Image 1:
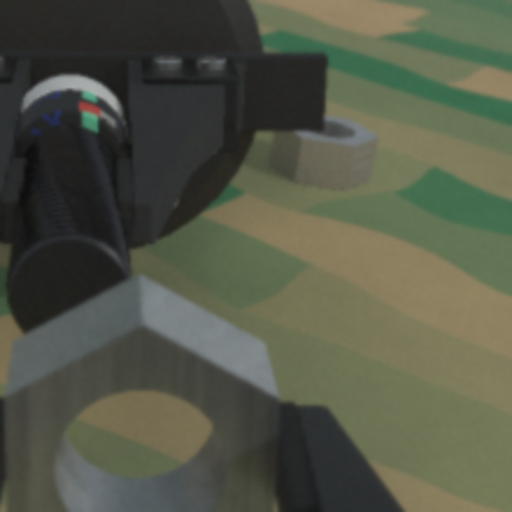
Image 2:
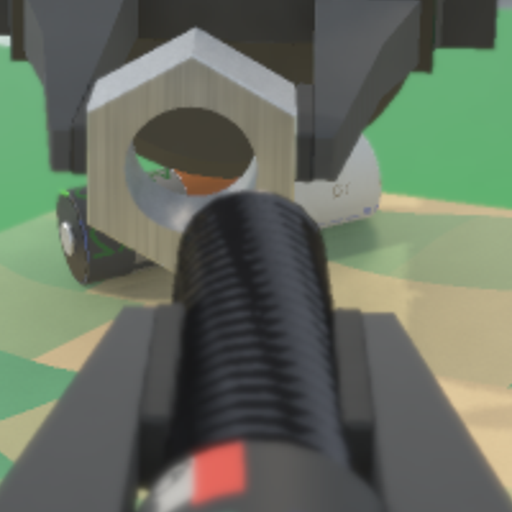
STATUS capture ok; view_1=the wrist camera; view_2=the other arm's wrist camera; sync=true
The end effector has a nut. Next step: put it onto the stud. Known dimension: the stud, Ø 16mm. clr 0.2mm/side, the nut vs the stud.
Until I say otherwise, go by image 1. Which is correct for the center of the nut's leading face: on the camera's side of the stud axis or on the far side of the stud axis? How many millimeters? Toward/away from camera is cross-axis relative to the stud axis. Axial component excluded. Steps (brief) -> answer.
Image 1: leading end at [137, 407], stud at [69, 295]
Image 2: leading end at [190, 170], stud at [250, 256]
Let g be the gap along the axis, d the offset away from image 1's camera, and s the offset to the right in image 1
s ≈ 6.9 mm
In image 1 it looks 11.5 mm out along the axis: 0.35 g + 0.94 d - 0.05 s = 11.5
In image 2 it looks 10.7 mm out along the axis: 0.38 g - 0.92 d + 0.1 s = 10.7
Solving: g = 29.9 mm, d = 1.5 mm
=> Far side, 1.5 mm

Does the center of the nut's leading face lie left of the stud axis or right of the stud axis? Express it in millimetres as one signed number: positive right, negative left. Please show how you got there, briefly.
Leading end at [137, 407], stud at [69, 295]
Gap along the axis ≈ 30.1 mm
Pushed straight on, it lands at [126, 304]
Its miss has a component of 56.2 px right
Scale that way ≈ 8.16 px/mm
Offset = 56.2 / 8.16 = 6.9 mm
=> 6.9

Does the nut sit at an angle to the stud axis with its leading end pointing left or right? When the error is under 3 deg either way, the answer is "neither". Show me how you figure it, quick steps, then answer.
Leading end at [137, 407]
10 mm back along its center line: [139, 451]
If it were straight, that would be at [141, 450]
The difference has a component of 2.1 px left
At about 10.31 px/mm, that's 2.1 / 10.31 = 0.2 mm
Its rear end leans asin(0.2 / 10) = 1° that way, so its leading end points right
=> neither
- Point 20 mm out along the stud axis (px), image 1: [70, 359]
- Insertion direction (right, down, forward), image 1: [-0.02, -0.29, 0.96]
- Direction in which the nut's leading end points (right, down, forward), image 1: [0.00, -0.30, 0.95]
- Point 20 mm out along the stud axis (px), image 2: [248, 190]
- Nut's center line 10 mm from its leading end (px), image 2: [194, 145]
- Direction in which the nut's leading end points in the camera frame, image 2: [-0.03, 0.28, -0.96]
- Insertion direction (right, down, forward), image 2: [-0.01, 0.29, -0.96]
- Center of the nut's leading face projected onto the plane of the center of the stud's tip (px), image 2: [184, 265]
